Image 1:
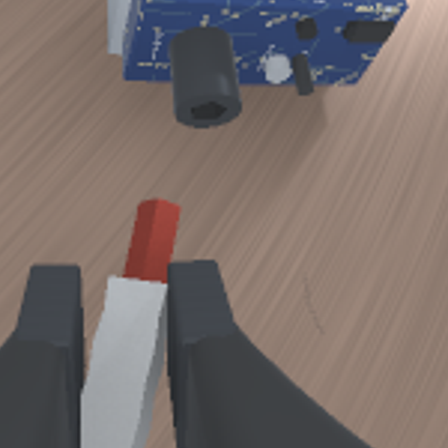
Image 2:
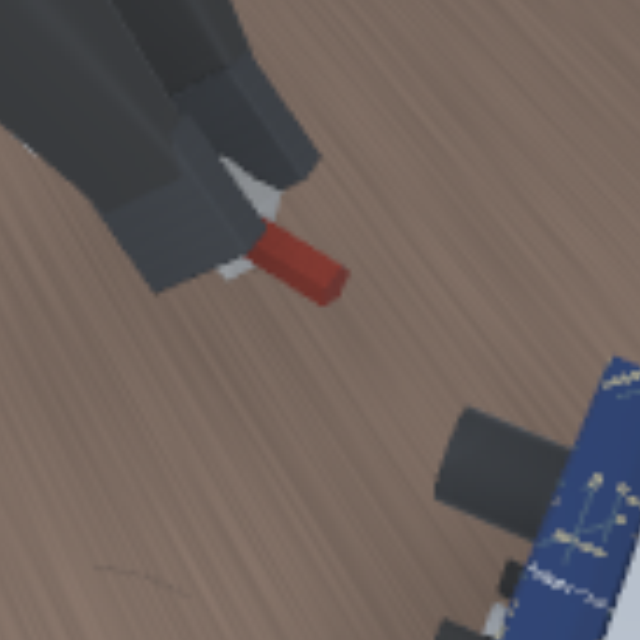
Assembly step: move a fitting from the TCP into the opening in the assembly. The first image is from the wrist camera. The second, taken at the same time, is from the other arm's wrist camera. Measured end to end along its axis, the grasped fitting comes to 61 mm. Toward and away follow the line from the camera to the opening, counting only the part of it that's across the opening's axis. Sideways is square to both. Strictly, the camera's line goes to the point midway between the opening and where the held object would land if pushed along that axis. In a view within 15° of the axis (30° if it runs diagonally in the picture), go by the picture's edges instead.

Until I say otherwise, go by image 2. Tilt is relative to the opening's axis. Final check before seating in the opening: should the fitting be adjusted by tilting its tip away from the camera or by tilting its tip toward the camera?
It should be adjusted by tilting its tip 9° away from the camera.
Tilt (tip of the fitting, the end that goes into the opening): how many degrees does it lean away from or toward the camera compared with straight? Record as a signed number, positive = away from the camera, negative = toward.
-9°
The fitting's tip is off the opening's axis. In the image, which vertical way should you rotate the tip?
Up
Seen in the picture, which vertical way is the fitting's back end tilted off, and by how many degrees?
Up, 9°
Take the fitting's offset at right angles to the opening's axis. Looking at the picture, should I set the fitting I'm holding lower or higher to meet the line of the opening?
lower
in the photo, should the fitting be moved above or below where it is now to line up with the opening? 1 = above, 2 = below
2
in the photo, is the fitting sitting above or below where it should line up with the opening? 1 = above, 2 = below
1
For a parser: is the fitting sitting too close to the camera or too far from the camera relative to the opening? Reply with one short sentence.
It is too far from the camera.
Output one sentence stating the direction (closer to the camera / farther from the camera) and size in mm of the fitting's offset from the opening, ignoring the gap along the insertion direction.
The fitting is 1 mm farther from the camera.
